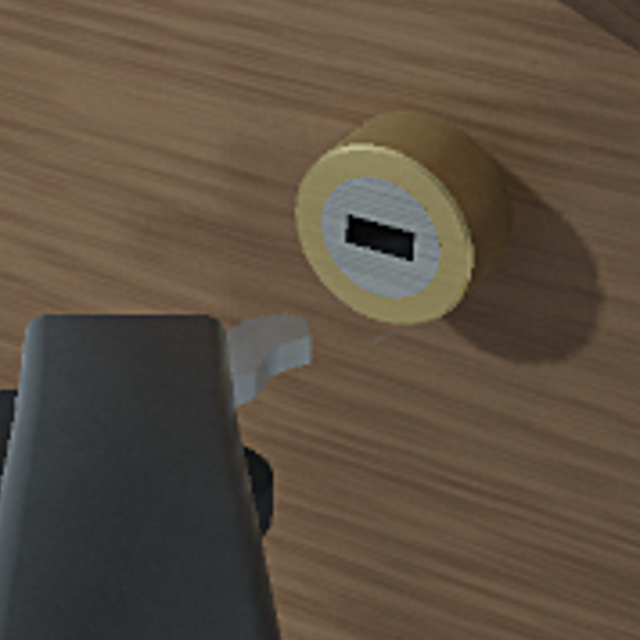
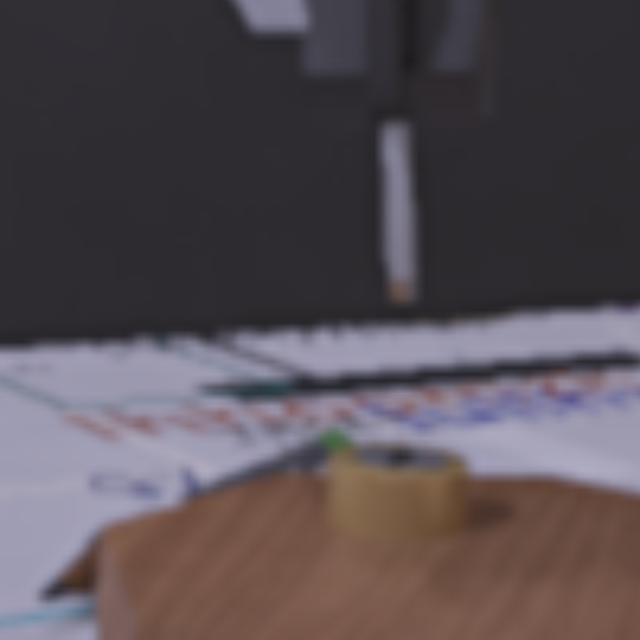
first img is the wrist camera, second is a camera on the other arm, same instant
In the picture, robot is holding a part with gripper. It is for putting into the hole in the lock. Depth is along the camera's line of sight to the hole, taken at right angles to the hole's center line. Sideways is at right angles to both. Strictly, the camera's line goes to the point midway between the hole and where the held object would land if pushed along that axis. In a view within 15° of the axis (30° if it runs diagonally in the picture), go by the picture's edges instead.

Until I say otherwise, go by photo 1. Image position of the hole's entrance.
(380, 237)

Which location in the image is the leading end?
(295, 329)

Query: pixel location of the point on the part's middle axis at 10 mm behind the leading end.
(237, 371)

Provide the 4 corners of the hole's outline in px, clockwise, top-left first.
(346, 213), (414, 232), (413, 262), (346, 242)

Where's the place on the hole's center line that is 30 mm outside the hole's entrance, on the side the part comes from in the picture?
(213, 384)

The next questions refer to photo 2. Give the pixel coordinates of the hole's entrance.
(401, 457)

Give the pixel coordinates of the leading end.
(402, 298)

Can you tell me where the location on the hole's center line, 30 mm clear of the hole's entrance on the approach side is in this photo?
(416, 236)

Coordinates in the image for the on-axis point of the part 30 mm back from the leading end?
(395, 74)

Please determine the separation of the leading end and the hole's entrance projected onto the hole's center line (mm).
21.0 mm

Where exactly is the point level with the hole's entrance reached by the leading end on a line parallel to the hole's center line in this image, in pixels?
(392, 451)

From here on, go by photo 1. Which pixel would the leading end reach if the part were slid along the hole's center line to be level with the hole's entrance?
(407, 229)

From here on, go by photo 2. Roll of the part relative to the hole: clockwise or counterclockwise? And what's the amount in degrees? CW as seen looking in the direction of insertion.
Counterclockwise, 2°

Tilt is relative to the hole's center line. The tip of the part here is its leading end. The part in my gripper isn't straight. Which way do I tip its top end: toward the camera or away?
Toward the camera.

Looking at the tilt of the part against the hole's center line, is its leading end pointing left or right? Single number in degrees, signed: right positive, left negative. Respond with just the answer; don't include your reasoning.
+6

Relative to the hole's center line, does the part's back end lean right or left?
Left

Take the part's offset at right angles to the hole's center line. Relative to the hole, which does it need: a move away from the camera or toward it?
toward
